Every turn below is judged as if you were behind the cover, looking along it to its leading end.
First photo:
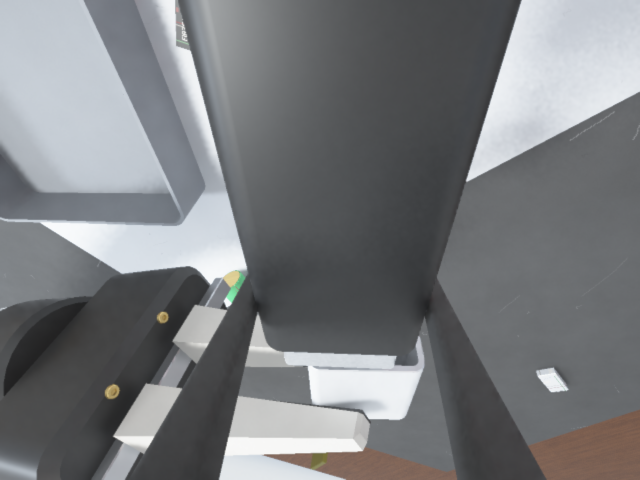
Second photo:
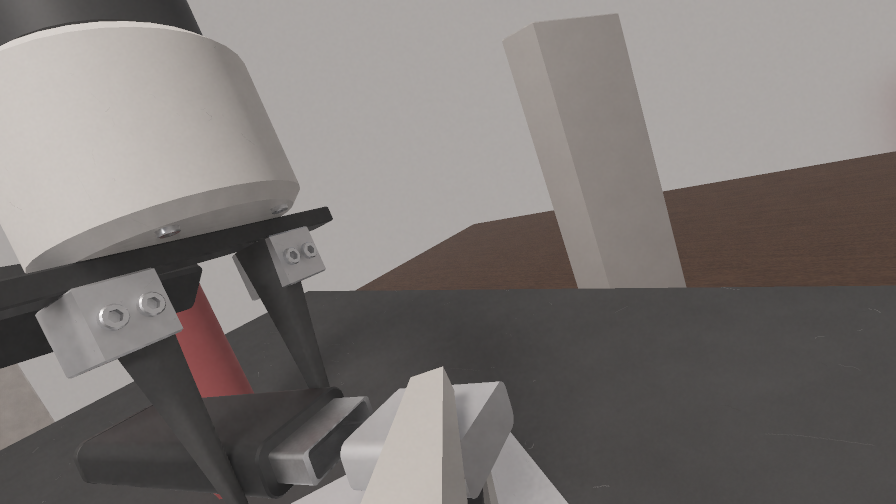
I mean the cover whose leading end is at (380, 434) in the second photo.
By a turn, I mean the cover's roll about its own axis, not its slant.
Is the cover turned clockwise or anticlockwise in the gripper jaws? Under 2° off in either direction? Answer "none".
Clockwise
